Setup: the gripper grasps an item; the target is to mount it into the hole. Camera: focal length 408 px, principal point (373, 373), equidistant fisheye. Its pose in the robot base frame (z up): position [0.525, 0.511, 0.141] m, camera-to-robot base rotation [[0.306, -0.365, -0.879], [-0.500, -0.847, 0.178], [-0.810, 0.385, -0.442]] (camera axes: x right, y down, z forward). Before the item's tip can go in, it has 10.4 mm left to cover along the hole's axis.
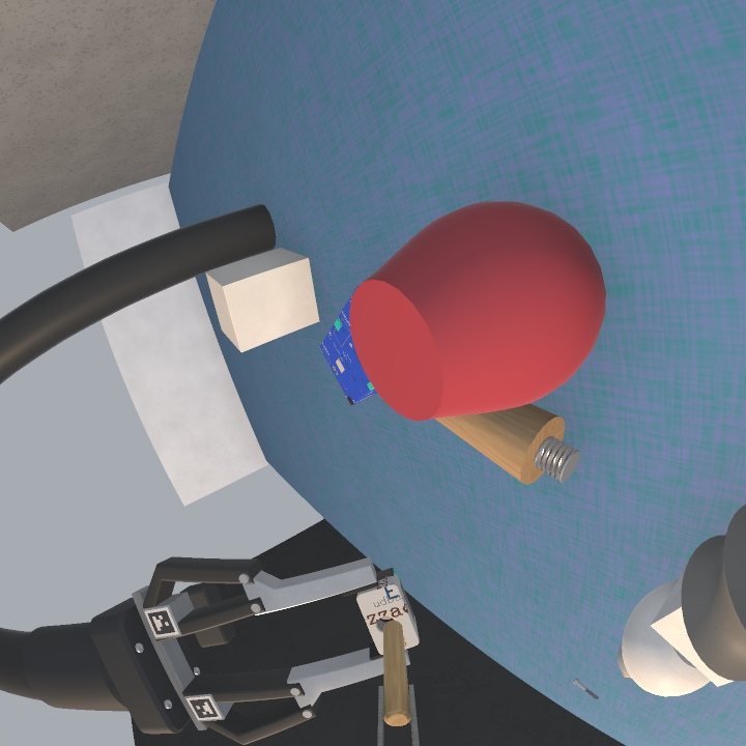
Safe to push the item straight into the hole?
Not yet. Swing the item's tail end 6° towards the camera, pivoting on its tip. Move the item 2.9 mm left and 3.4 mm away from the camera. Then guide it straight in.
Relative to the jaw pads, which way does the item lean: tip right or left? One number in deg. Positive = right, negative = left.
0
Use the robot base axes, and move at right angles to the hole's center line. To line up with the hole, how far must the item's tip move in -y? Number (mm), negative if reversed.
+1.6
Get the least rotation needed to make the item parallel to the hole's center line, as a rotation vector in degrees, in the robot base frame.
[-2, 3, 5]
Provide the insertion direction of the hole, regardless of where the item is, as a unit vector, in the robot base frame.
[-0.92, 0.00, -0.39]
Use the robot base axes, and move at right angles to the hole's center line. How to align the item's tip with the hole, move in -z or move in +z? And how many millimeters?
3.8 mm +z
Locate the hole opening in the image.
(386, 624)
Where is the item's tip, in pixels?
(392, 627)
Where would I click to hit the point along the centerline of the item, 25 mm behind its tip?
(394, 659)
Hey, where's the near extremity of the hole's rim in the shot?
(386, 616)
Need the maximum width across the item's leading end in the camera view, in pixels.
14
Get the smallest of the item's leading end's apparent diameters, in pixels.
11
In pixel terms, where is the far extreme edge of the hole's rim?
(386, 632)
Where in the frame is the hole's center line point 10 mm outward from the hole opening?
(386, 633)
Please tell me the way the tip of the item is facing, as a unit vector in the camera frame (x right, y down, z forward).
[0.02, 0.08, 1.00]
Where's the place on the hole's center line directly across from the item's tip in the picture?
(386, 633)
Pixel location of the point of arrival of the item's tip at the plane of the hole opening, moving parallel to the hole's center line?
(392, 617)
